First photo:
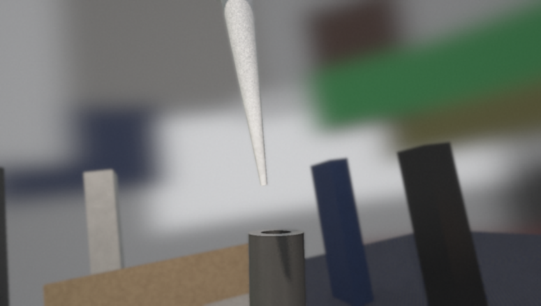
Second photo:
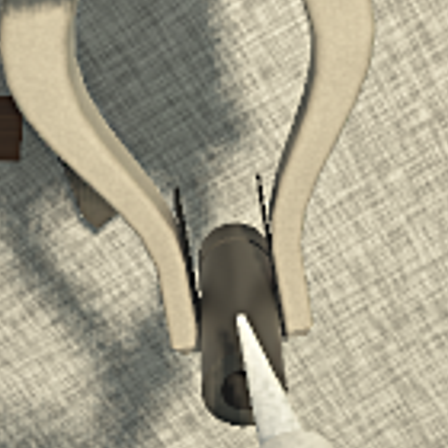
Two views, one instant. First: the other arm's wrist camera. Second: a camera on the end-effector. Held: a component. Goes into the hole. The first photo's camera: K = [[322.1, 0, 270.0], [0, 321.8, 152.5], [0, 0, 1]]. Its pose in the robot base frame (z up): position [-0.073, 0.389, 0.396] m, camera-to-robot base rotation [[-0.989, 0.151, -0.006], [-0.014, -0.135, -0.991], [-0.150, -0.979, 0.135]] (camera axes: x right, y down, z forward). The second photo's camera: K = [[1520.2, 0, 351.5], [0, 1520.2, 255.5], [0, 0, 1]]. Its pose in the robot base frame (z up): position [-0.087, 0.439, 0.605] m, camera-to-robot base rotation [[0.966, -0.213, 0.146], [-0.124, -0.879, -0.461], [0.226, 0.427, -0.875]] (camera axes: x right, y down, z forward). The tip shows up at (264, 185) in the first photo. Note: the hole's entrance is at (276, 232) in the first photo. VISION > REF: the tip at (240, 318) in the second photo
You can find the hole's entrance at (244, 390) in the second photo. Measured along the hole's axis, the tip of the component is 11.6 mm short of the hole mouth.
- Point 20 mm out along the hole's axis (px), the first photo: (274, 154)
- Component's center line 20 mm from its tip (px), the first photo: (250, 90)
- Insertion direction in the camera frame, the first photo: [0.02, 0.99, -0.12]
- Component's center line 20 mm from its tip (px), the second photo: (262, 383)
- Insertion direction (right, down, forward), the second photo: [-0.10, -0.44, 0.89]
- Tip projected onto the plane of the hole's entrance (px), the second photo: (238, 284)
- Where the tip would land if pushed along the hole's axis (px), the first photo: (265, 244)
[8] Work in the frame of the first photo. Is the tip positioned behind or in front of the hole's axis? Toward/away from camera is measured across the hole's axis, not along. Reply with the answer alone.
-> In front
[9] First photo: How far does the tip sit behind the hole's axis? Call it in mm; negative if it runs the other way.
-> -19.6
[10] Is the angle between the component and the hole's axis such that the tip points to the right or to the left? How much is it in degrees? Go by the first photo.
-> 7° right
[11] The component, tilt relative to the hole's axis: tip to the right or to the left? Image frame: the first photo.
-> Right
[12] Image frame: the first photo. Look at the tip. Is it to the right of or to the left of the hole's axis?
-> Left
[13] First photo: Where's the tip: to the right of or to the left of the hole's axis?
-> Left
